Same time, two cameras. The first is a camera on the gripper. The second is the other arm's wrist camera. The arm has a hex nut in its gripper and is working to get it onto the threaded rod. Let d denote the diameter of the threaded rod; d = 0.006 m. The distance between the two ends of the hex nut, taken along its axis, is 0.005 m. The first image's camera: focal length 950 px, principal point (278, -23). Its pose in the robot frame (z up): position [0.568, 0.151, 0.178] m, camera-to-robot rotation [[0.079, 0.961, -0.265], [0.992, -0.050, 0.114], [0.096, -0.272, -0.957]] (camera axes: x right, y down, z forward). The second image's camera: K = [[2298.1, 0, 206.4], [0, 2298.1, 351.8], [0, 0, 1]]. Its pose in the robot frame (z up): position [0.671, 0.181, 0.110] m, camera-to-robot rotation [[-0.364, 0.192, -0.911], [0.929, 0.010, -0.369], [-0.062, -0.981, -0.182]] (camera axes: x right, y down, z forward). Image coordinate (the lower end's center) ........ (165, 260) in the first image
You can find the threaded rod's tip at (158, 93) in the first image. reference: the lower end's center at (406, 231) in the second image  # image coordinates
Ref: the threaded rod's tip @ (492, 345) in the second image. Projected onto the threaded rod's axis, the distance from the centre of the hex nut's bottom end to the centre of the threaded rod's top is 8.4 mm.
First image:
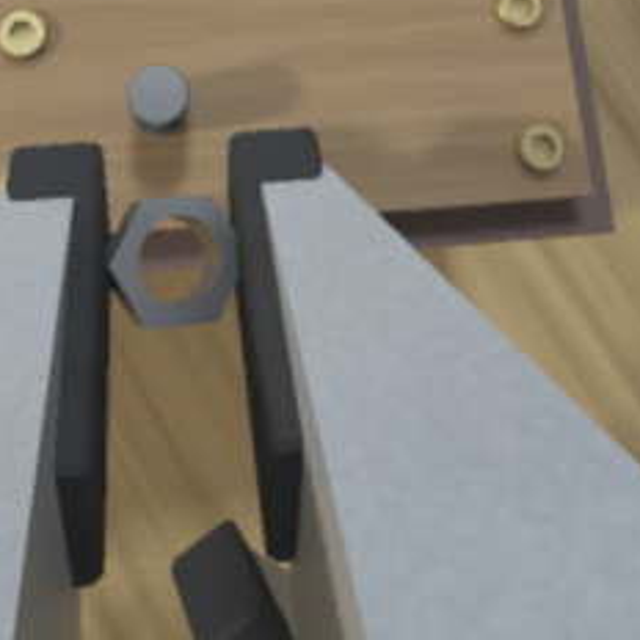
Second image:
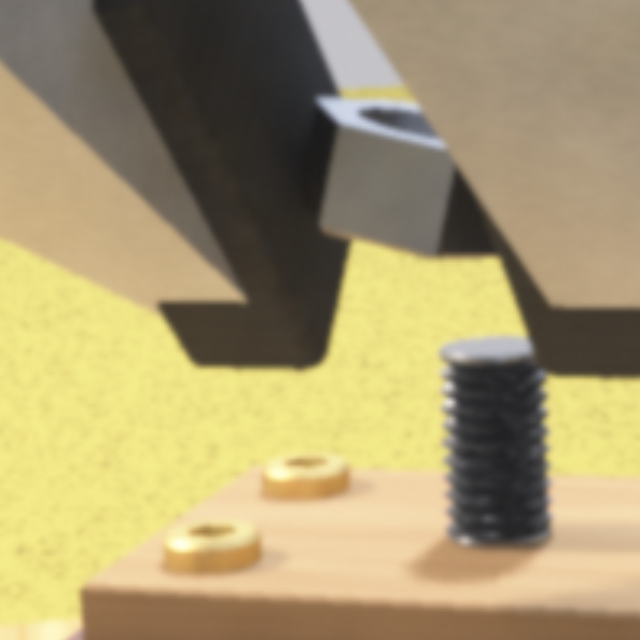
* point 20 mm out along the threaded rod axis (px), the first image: (151, 51)
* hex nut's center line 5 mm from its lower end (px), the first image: (180, 260)
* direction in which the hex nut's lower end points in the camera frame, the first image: [-0.35, 0.27, 0.90]
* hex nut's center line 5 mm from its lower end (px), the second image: (427, 127)
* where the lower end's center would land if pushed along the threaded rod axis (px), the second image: (414, 406)
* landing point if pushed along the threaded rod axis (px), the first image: (166, 259)

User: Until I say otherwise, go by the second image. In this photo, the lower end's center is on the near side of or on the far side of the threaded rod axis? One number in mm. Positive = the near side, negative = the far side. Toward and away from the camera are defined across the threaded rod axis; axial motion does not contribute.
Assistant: 15

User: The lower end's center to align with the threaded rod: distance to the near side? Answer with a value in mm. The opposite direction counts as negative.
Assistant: -15

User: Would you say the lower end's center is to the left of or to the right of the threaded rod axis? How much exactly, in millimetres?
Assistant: 4 mm left

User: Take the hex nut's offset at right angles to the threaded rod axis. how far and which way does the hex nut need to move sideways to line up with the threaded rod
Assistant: 4 mm right

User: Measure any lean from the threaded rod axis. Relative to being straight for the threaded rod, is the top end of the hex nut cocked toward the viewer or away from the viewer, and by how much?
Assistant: Toward the viewer, 4.6°

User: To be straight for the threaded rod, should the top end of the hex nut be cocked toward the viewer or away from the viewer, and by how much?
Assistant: Away from the viewer, 4.6°
